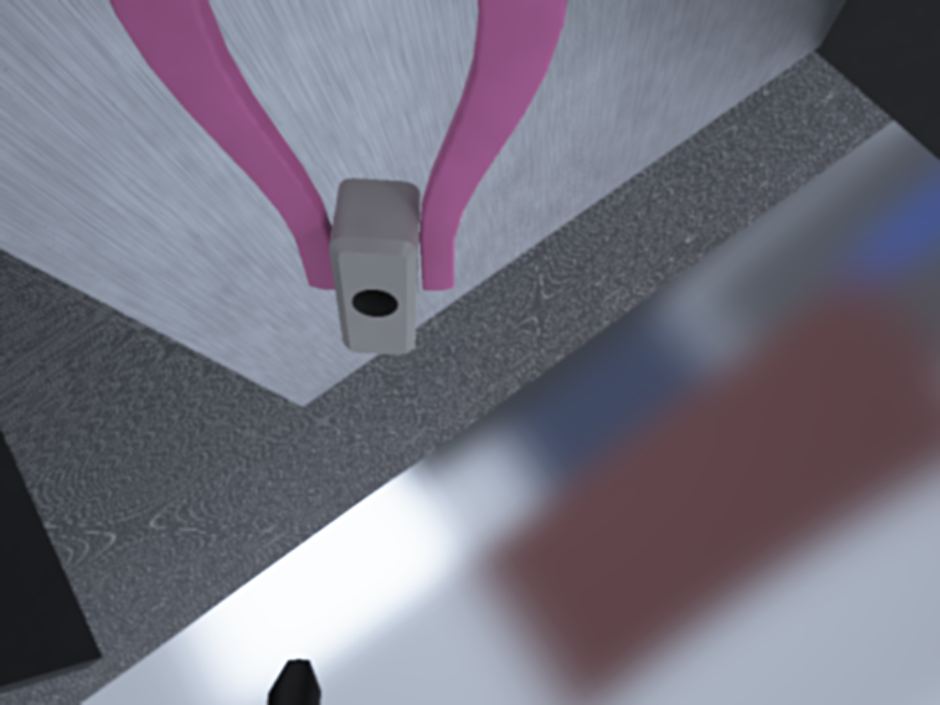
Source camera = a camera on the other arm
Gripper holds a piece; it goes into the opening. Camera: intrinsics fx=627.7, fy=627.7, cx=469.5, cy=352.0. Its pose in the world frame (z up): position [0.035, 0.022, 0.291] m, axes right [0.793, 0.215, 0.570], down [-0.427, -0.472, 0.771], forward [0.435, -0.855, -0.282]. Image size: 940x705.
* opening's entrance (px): (375, 303)
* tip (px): (298, 660)
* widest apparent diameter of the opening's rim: 47 px
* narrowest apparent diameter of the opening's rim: 28 px
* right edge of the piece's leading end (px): (310, 660)
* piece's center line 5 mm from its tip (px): (295, 689)
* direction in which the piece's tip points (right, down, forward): [-0.03, -0.83, 0.56]
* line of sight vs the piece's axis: 82 degrees
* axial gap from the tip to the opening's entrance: 68.5 mm
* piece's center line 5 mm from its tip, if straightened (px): (294, 689)
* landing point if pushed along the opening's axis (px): (337, 358)
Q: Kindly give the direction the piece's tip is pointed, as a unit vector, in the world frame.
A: [0.57, -0.09, -0.82]
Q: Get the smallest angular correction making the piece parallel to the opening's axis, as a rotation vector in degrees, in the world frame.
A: [1, -1, 1]
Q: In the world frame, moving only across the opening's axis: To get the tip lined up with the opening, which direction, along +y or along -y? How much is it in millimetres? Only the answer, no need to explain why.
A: 24.5 mm +y
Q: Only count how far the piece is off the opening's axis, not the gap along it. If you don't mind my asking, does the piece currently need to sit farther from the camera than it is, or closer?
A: closer
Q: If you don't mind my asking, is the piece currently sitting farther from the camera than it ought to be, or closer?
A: farther
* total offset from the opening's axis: 25.6 mm
